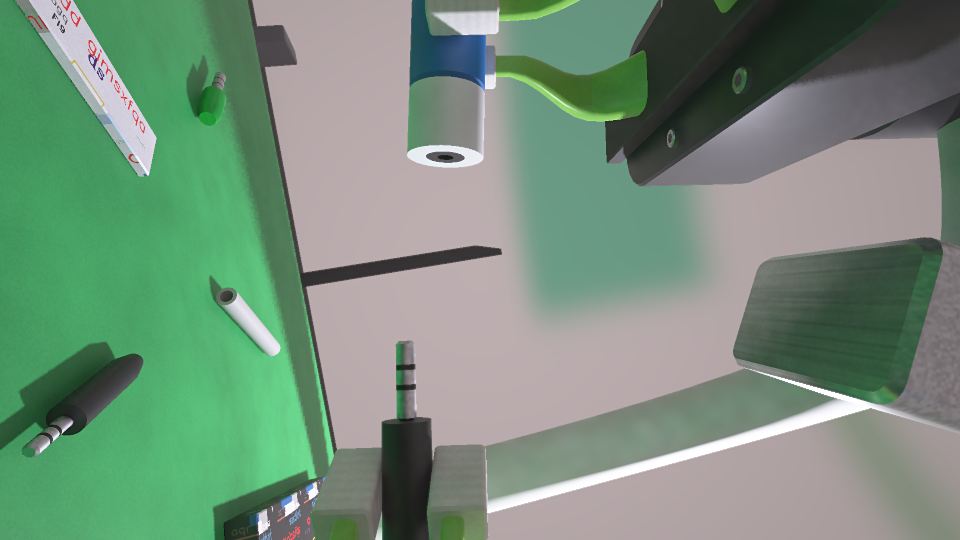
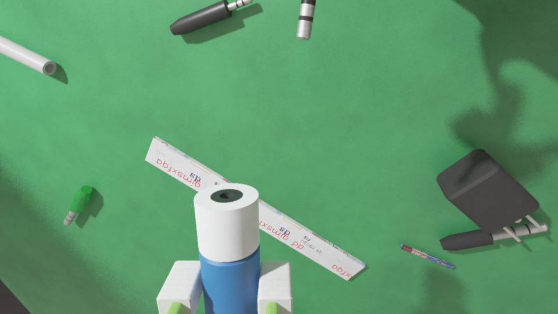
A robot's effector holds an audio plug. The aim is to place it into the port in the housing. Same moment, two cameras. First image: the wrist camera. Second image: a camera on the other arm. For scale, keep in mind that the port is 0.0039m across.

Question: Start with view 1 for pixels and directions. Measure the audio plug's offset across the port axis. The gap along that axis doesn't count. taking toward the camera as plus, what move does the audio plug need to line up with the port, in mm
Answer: -19.7 mm
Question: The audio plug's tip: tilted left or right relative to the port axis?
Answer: Left
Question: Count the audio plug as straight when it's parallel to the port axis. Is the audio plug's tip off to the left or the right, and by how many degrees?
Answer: The left, 3°
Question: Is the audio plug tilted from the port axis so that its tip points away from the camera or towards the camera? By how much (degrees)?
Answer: Away, 8 deg
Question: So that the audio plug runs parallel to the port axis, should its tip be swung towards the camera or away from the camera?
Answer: Towards
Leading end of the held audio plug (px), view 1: (405, 341)
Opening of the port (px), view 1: (445, 157)
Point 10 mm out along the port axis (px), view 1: (444, 200)
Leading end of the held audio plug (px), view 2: (302, 39)
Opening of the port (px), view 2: (226, 195)
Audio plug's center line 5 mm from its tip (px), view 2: (306, 17)
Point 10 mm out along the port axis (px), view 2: (224, 161)
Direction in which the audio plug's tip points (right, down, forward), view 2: [-0.13, 0.93, 0.36]
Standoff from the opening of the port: 40.4 mm
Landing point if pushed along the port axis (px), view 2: (299, 188)
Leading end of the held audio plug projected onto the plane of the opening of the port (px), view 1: (411, 125)
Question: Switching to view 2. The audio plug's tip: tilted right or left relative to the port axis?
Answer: Left
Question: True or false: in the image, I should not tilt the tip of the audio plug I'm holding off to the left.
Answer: True
